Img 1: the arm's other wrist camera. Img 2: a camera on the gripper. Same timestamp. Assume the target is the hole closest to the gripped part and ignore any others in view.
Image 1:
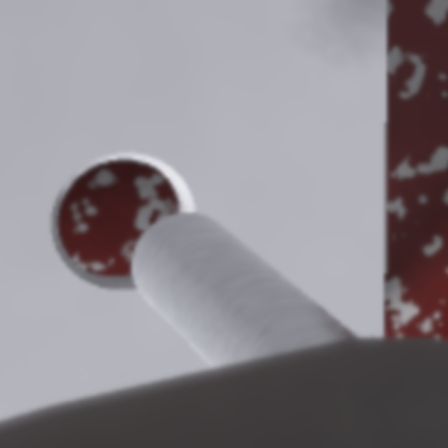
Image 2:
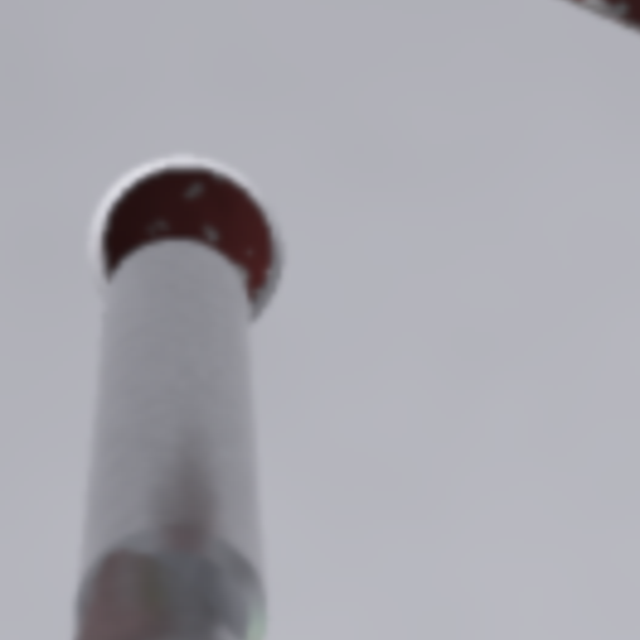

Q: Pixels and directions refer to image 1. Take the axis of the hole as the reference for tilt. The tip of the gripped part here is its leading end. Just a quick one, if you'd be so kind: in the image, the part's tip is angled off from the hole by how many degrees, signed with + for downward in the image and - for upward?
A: -4°

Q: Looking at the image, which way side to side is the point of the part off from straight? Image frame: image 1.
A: Left
